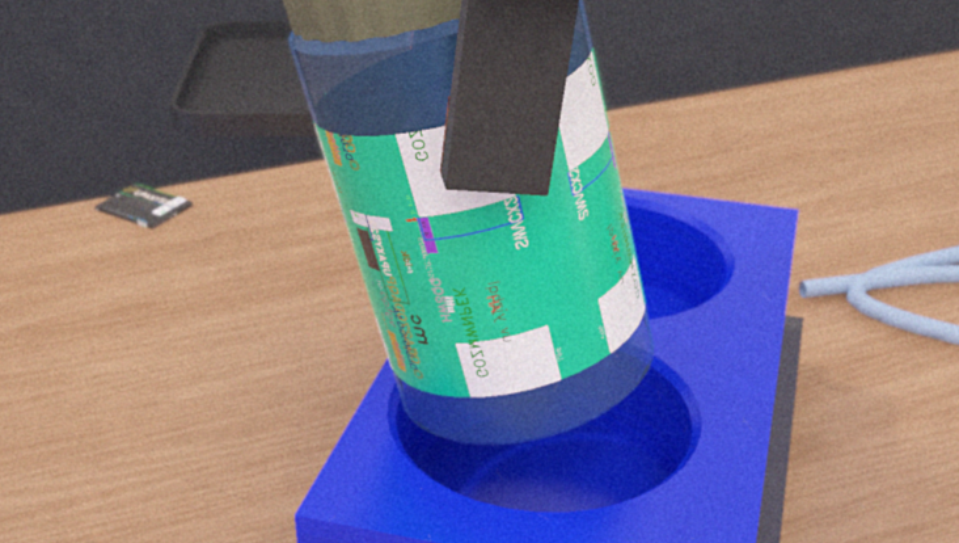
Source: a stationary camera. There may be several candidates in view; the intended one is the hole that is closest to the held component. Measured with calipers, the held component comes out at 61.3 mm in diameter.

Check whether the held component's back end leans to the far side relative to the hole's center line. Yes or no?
yes

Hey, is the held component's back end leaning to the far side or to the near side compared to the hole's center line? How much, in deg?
3° to the far side

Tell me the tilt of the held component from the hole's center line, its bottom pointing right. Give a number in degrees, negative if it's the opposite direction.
14

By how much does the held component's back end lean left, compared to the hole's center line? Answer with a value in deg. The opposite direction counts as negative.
14

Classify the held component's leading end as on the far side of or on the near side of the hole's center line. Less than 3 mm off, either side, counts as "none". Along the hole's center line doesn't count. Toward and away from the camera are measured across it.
far side

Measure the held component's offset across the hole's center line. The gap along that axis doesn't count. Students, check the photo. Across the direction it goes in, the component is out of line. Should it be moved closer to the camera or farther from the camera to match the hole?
Closer

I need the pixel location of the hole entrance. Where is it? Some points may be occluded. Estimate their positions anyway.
[543, 408]

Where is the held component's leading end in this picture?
[528, 374]

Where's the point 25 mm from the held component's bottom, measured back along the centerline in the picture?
[504, 283]

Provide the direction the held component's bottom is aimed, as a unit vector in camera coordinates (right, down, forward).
[0.25, 0.86, 0.45]

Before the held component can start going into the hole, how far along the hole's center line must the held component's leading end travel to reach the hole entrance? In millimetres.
7.4 mm

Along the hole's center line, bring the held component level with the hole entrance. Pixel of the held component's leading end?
[527, 399]
